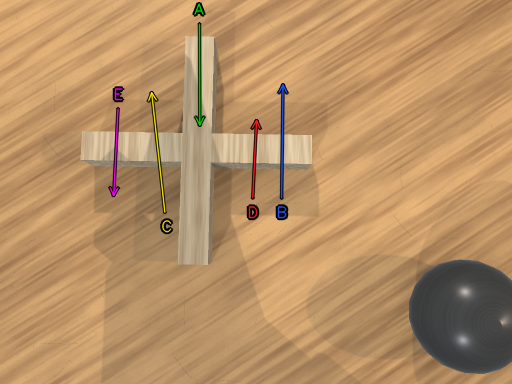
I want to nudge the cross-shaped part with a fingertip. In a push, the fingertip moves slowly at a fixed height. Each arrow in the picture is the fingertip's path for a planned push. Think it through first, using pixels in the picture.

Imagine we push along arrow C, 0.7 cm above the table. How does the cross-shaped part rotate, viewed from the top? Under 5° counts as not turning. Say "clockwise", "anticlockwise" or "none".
Center of mass: (199, 151)
Path: (164, 212) to (151, 92)
Looking along the push, its line passes 2.8 cm left of the center of mass.
Pushing on the left turns it clockwise.
Answer: clockwise
